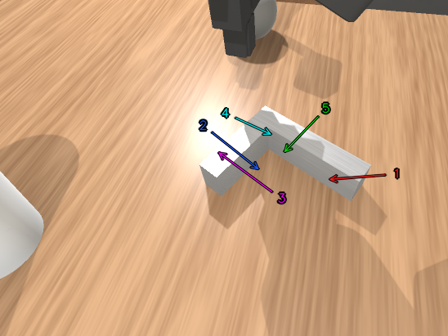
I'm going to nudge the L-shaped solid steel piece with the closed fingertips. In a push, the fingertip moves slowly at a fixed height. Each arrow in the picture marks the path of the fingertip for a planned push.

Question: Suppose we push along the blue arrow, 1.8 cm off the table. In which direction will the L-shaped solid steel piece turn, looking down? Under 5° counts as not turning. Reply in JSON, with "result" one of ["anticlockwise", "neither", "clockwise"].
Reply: {"result": "anticlockwise"}

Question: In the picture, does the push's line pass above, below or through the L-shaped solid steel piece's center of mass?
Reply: Below it

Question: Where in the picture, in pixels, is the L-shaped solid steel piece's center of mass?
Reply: (279, 152)

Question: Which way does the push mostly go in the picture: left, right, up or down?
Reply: right

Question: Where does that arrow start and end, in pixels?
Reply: From (212, 132) to (258, 168)
